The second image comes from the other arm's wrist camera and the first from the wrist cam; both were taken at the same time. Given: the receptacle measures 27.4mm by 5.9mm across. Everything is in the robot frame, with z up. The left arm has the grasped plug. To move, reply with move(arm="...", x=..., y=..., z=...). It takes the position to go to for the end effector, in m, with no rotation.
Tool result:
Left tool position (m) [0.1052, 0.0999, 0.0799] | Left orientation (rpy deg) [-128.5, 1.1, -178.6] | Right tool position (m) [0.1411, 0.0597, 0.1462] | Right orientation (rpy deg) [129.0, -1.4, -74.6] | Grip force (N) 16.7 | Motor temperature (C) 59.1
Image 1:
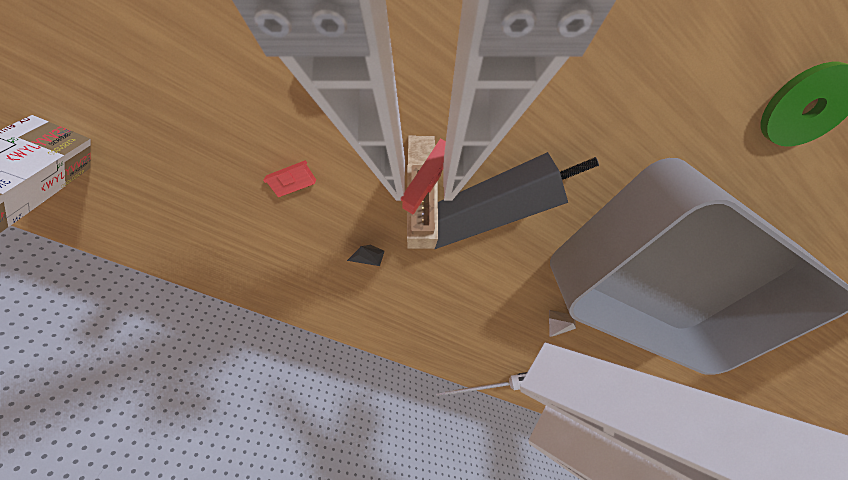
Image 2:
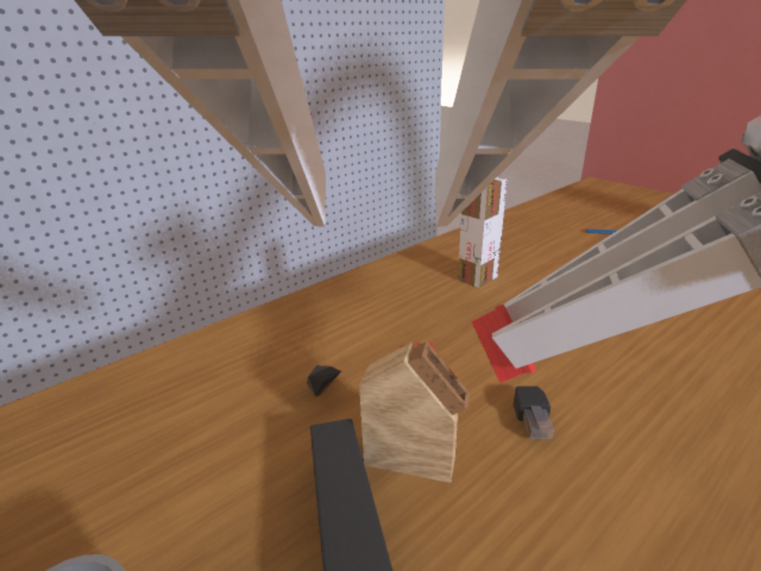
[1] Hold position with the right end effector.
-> move(arm="right", x=0.1411, y=0.0597, z=0.1462)
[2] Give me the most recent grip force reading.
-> 16.7 N
